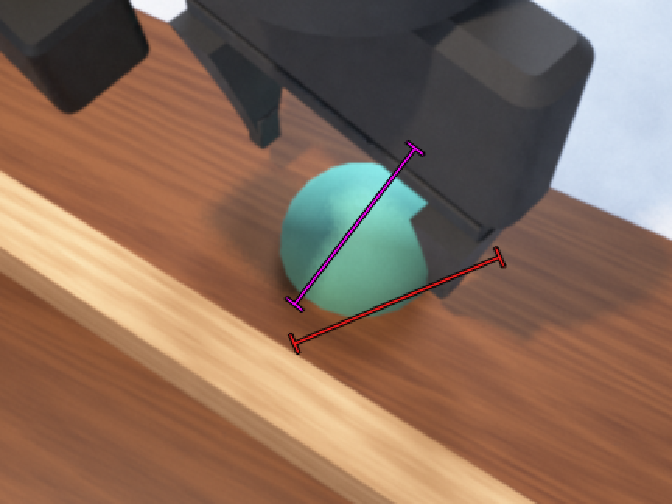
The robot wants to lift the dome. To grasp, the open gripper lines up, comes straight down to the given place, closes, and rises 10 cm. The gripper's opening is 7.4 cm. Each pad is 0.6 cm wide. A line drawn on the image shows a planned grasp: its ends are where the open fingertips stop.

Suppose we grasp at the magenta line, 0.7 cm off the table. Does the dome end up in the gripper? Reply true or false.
true
